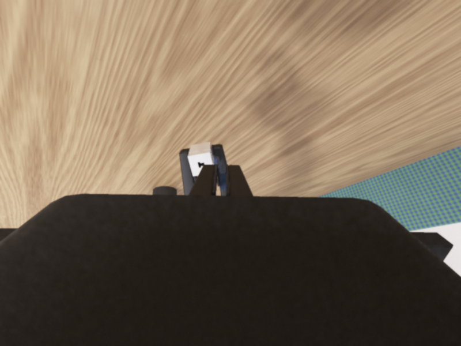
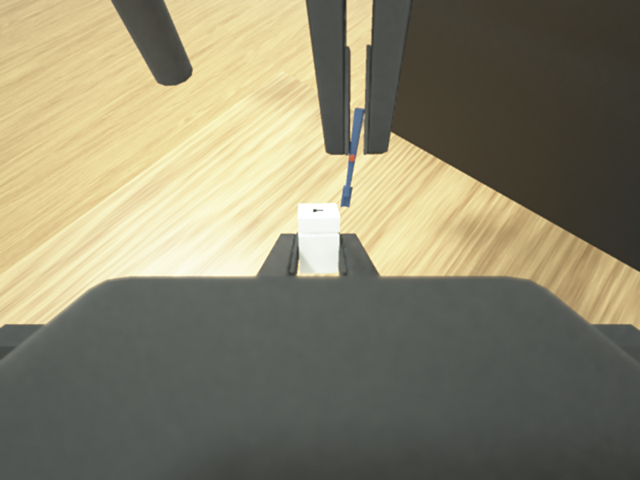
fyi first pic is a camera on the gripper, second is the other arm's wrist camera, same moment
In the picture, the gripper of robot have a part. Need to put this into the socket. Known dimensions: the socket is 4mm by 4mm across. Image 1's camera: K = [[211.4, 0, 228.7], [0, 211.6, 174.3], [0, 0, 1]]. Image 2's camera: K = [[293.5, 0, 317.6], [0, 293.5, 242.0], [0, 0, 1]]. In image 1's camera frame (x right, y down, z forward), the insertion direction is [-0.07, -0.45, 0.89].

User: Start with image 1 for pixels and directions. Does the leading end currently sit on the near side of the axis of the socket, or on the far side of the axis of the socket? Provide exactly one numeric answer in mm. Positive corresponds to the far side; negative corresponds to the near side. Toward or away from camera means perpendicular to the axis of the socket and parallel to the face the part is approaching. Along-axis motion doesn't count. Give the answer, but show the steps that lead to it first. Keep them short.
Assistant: Image 1: leading end at (215, 157), socket at (201, 164)
Image 2: leading end at (345, 206), socket at (318, 210)
Let g be the gap along the axis, d the offset away from image 1's camera, and s the offset to the right in image 1
s ≈ 9.2 mm
In image 1 it looks -5.9 mm out along the axis: 0.41 g + 0.91 d - 0.07 s = -5.9
In image 2 it looks 1.6 mm out along the axis: 0.94 g - 0.34 d - 0.08 s = 1.6
Solving: g = 0.3 mm, d = -5.9 mm
Answer: -5.9

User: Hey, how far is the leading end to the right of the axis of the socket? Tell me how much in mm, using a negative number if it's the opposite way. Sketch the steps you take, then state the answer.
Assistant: Leading end at (215, 157), socket at (201, 164)
Gap along the axis ≈ 0.3 mm
Pushed straight in, it lands at (215, 157)
Its miss has a component of 14.0 px right
Scale that way ≈ 1.53 px/mm
Offset = 14.0 / 1.53 = 9.2 mm
Answer: 9.2

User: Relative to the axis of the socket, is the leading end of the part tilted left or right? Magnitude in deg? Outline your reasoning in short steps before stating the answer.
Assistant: Leading end at (215, 157)
30 mm back along its center line: (222, 178)
If it were straight, that would be at (216, 178)
The difference has a component of 5.7 px right
At about 1.9 px/mm, that's 5.7 / 1.9 = 3.0 mm
Its back end leans asin(3.0 / 30) = 6° that way, so its leading end points left
Answer: Left, 6°
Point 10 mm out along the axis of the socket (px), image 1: (200, 171)
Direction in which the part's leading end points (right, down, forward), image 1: [-0.17, -0.44, 0.88]
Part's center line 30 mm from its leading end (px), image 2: (358, 121)
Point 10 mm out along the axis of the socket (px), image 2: (318, 183)
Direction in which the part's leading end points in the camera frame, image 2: [-0.10, 0.88, 0.46]
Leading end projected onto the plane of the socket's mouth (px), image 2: (345, 206)

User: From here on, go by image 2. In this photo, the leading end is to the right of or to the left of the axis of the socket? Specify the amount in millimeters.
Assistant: Right, 10.0 mm

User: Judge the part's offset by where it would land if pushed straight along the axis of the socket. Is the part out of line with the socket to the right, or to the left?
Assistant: right
